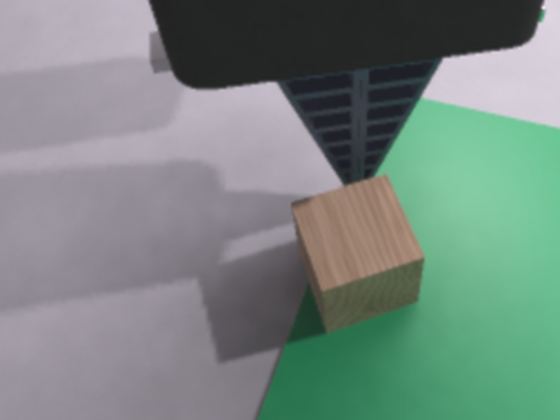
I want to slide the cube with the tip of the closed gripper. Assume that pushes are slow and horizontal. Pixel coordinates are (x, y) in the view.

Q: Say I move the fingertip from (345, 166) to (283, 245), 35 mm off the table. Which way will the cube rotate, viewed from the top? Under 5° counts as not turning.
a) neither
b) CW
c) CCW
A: c
